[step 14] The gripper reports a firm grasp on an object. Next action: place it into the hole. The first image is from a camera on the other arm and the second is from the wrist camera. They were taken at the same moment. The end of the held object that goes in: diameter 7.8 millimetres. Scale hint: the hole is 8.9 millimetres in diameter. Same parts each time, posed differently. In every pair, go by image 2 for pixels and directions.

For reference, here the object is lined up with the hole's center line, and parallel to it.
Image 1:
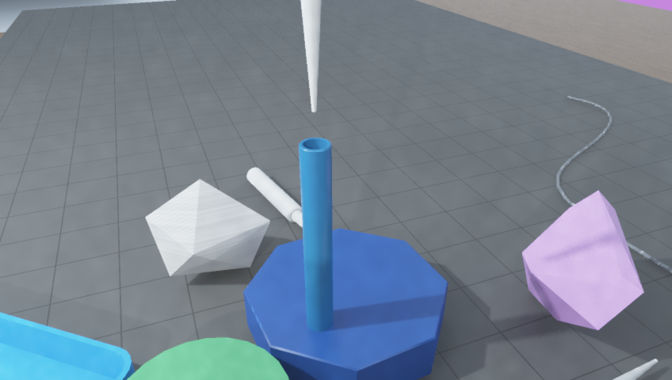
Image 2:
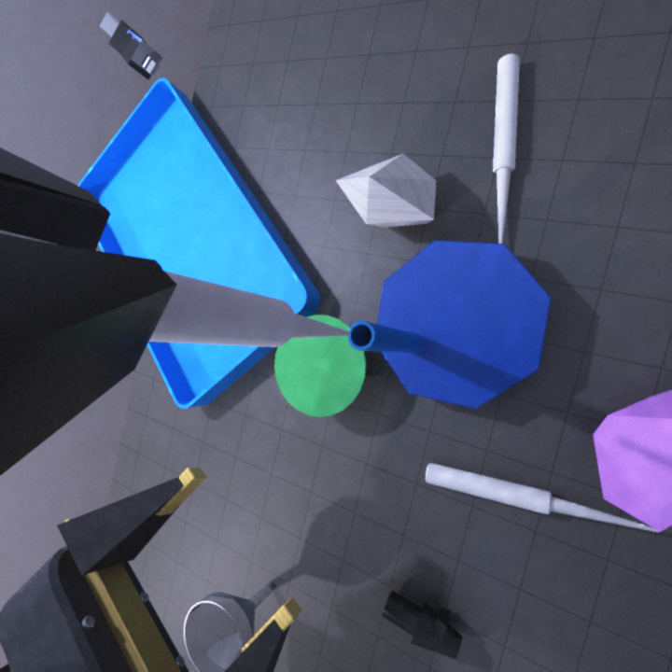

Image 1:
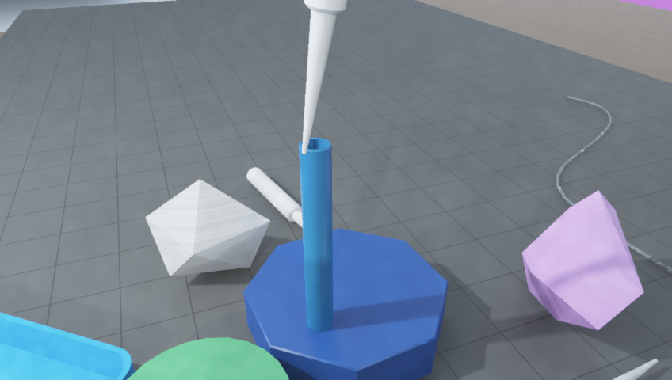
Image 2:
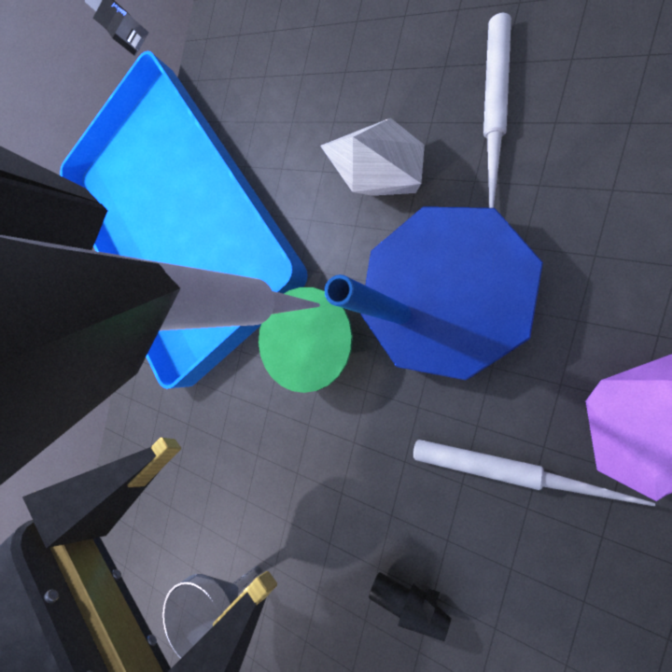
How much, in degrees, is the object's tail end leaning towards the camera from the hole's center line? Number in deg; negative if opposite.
9
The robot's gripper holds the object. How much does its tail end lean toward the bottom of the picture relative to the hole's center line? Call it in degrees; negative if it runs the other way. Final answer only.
4
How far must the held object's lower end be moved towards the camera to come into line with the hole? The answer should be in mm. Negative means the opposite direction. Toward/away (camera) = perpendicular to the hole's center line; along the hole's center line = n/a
5.8
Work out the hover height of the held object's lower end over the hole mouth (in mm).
1.0 mm

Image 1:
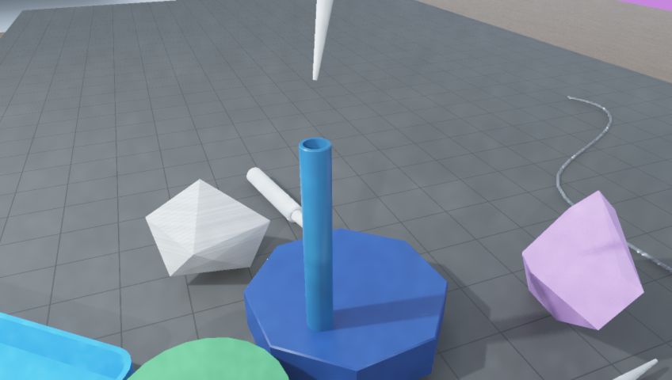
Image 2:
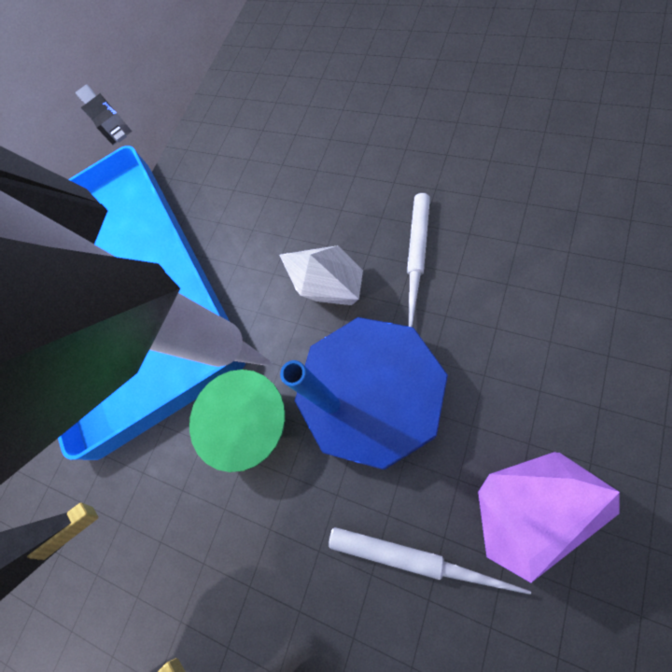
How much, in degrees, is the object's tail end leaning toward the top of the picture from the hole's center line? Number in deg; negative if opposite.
-8
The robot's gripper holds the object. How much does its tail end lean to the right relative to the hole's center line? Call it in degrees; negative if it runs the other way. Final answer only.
4
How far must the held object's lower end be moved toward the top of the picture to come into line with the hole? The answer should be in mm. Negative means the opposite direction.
2.4
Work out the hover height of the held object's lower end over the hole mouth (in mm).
24.5 mm

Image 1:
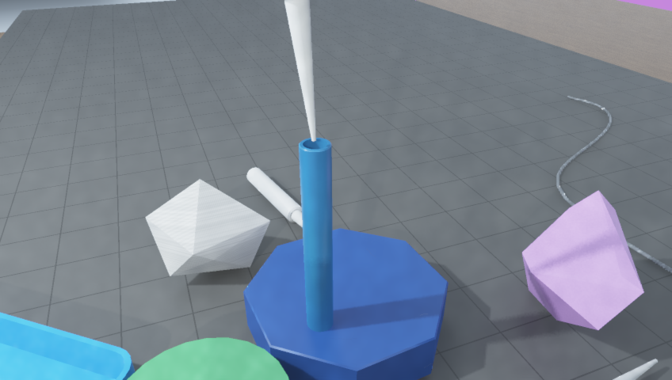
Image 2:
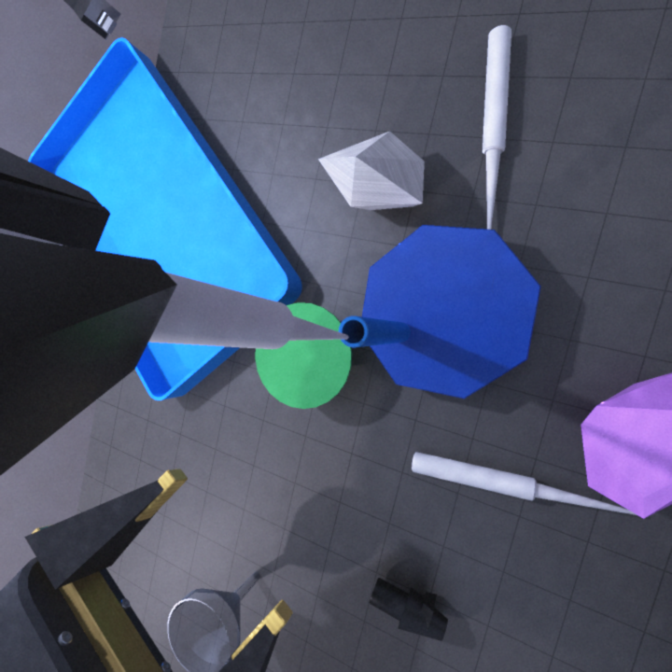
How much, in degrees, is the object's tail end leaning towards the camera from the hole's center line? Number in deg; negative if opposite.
-3
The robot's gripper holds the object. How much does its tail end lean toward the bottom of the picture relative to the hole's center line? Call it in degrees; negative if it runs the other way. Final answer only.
-4
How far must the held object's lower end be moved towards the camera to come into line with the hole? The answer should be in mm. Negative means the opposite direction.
1.7
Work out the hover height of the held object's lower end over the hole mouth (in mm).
2.6 mm

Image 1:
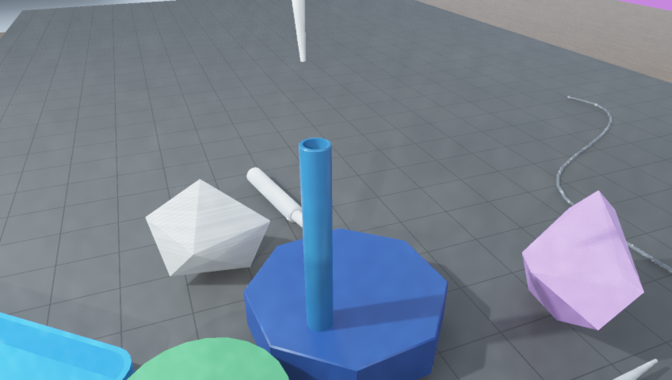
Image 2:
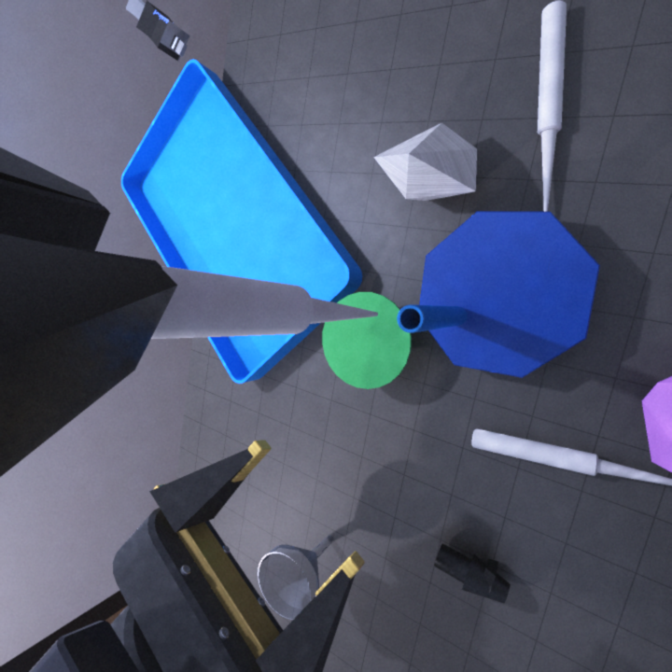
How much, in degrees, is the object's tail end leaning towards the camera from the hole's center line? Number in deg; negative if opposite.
-1
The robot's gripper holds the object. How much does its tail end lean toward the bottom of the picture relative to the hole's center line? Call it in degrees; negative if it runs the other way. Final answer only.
-2
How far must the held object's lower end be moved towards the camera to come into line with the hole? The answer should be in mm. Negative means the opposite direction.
2.3
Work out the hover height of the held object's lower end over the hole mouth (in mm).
29.6 mm
